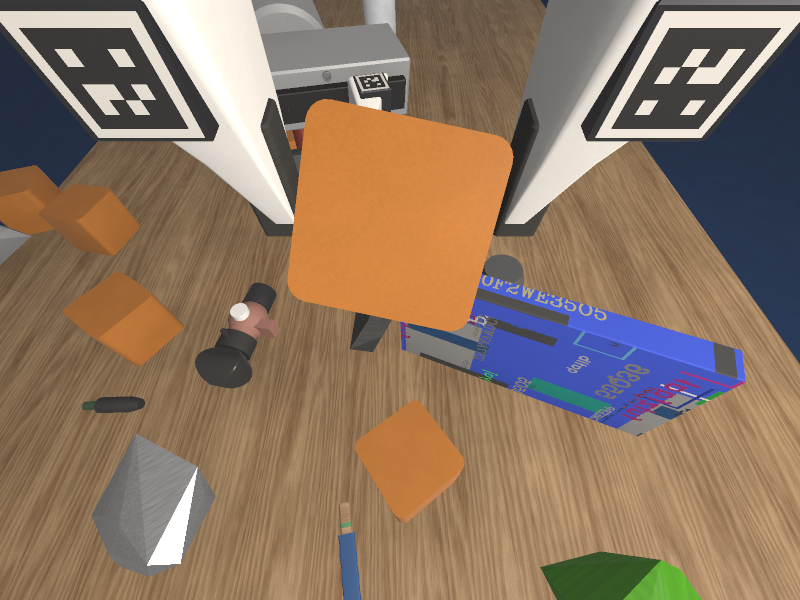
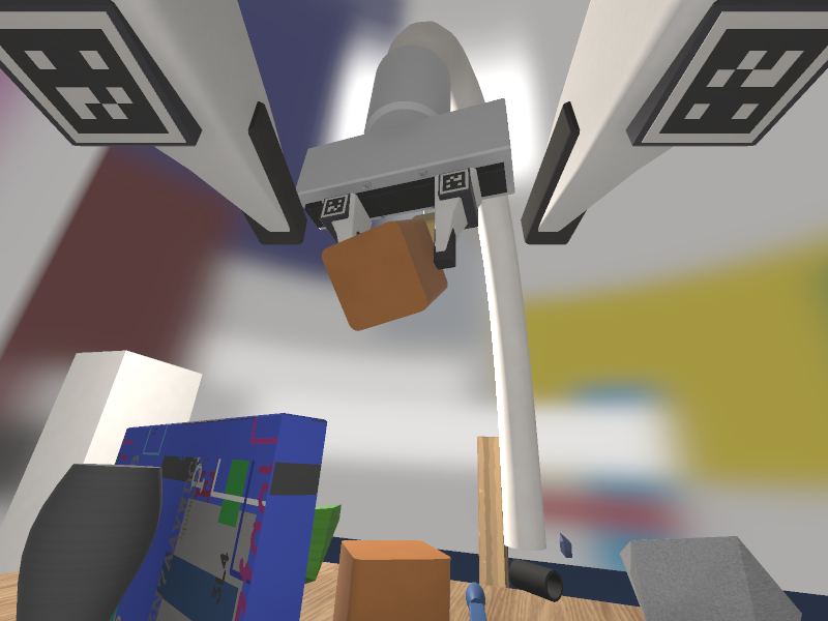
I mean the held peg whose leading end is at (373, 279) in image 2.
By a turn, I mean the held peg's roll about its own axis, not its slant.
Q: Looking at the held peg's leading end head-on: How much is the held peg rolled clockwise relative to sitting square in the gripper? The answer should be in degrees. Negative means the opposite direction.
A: -12

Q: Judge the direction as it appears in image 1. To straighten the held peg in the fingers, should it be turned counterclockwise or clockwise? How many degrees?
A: counterclockwise, 12 deg

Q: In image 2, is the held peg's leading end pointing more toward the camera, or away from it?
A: toward

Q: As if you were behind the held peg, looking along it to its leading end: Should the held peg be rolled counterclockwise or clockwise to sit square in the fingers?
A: counterclockwise
